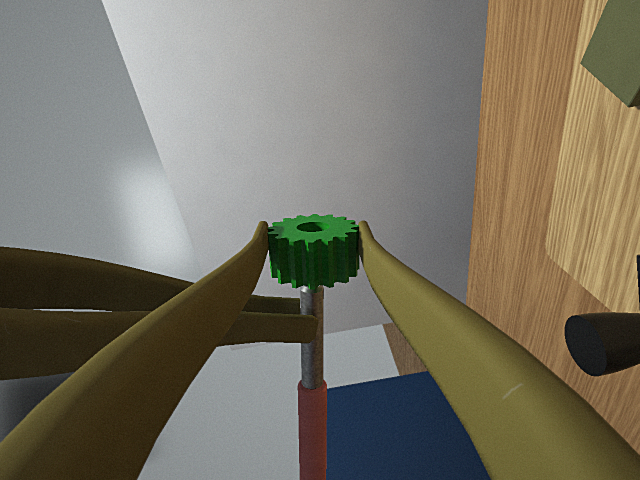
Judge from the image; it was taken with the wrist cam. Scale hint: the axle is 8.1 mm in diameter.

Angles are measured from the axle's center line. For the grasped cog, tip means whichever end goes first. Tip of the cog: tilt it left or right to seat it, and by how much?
Left by 2°
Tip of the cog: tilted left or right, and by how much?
Right by 2°
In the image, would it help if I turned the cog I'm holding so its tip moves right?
No
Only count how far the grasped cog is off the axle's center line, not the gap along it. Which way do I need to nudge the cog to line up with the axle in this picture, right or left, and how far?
Left, 1 mm
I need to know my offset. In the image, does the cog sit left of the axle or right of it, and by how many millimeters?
Right of it, 1 mm
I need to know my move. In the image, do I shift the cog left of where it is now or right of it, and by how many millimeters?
Left of it, 1 mm
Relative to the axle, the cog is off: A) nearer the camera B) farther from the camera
A
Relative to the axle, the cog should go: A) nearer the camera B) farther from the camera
B
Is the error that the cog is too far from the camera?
No
